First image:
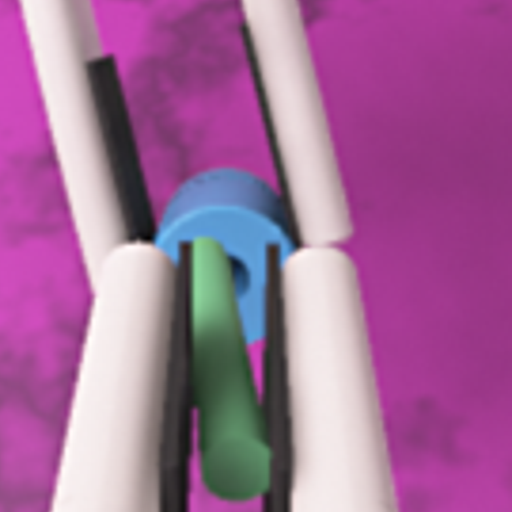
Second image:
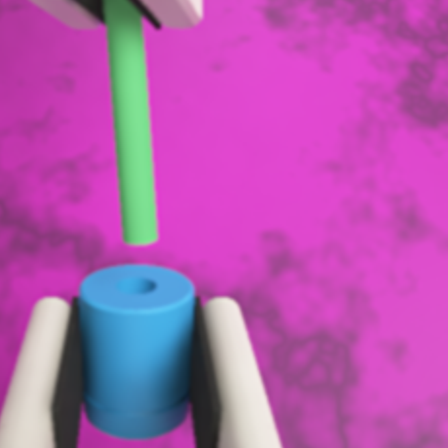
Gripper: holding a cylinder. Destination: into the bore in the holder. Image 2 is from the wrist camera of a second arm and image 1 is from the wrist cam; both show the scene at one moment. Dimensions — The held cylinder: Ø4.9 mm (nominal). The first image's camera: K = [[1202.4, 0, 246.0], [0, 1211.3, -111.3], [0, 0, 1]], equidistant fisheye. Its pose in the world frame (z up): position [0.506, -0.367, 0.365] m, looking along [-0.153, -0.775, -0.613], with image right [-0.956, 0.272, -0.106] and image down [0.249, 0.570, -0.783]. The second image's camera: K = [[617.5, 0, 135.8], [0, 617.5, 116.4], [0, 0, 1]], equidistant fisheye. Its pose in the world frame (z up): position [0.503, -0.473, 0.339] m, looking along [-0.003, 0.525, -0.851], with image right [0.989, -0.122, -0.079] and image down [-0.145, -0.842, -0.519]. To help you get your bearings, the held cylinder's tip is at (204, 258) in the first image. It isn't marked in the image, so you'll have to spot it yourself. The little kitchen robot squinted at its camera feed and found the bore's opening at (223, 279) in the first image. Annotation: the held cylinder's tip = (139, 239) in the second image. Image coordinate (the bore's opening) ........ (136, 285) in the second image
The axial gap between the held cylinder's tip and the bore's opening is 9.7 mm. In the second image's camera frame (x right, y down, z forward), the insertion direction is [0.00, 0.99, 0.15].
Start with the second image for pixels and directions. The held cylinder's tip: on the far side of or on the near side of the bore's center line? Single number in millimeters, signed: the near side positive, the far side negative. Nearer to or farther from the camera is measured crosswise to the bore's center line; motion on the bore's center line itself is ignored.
5.4

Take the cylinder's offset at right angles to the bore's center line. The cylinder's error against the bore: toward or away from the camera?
Toward

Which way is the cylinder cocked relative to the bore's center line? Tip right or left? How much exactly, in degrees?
right, 4°

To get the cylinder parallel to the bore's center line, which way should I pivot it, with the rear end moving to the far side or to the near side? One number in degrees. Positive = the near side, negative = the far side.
1
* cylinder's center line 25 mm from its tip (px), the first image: (216, 334)
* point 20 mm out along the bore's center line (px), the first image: (219, 334)
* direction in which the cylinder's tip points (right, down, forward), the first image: [-0.07, 0.04, 1.00]
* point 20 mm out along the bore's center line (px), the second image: (136, 158)
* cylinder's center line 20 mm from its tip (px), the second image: (129, 96)
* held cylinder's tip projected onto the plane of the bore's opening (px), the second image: (139, 301)
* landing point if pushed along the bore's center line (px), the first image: (207, 237)
